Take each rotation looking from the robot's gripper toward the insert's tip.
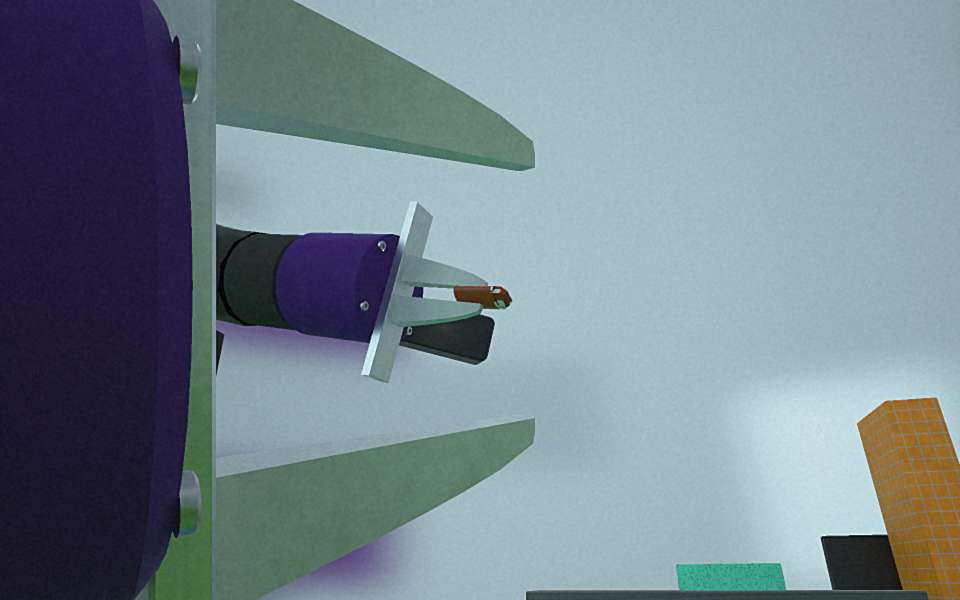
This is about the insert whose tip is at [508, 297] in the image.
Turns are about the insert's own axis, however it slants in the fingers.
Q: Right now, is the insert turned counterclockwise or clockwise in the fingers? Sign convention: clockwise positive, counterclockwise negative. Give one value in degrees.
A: -27
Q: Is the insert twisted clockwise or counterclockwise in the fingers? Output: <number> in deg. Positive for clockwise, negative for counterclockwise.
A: -27
